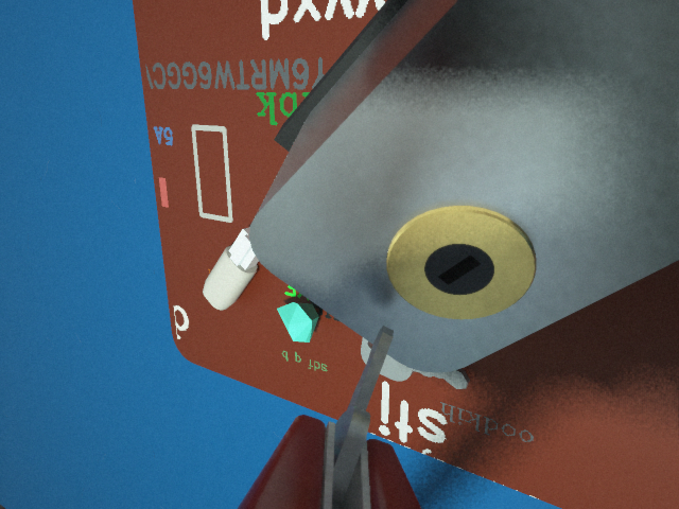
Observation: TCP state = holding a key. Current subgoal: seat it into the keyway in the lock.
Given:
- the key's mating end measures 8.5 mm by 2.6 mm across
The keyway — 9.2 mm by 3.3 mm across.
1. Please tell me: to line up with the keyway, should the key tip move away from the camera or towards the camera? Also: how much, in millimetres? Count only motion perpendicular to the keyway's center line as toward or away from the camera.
towards, 17.1 mm
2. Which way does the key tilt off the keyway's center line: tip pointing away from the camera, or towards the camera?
towards
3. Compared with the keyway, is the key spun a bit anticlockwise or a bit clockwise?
anticlockwise
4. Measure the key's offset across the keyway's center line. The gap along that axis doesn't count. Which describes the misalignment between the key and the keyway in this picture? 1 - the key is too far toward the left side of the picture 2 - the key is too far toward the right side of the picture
1
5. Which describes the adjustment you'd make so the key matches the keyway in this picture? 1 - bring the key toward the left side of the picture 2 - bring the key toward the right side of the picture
2
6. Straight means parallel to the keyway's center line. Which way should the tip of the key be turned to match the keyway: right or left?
Left
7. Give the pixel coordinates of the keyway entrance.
(458, 270)
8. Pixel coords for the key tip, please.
(386, 329)
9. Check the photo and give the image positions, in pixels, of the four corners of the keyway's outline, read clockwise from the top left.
(437, 276), (470, 254), (481, 263), (448, 285)
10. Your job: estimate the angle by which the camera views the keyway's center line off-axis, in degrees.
41.3°
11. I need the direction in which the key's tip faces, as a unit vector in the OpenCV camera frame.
[0.37, -0.77, 0.52]
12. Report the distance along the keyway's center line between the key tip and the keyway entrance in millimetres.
3.7 mm
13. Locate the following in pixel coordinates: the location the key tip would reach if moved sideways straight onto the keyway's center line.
(458, 282)
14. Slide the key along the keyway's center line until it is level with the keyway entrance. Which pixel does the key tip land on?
(388, 318)
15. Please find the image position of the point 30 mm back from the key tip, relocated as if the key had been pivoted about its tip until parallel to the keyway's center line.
(369, 448)
